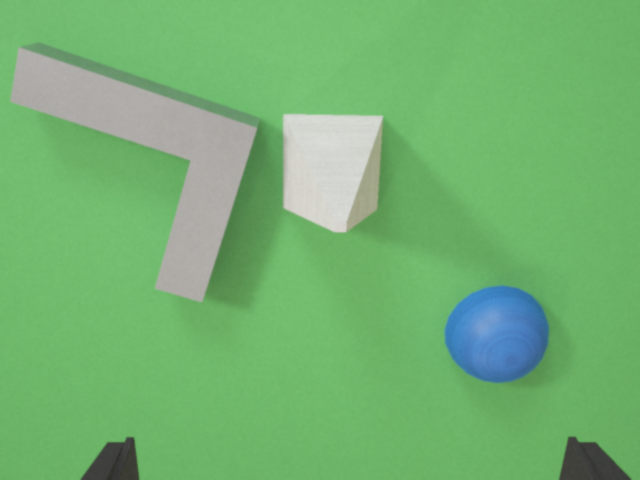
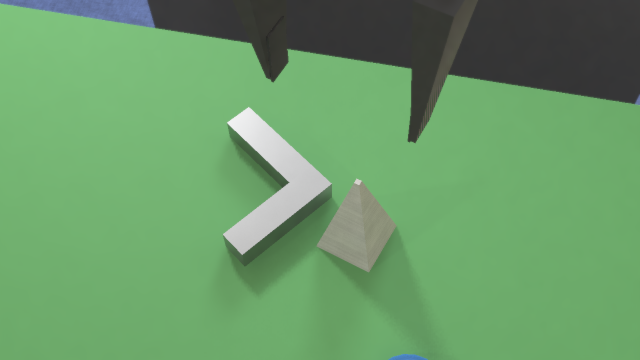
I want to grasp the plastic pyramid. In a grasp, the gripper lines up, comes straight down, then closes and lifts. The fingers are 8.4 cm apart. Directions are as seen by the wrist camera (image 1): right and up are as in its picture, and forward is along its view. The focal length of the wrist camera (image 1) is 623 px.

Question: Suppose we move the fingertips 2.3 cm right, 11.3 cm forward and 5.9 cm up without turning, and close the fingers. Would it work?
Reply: Yes.
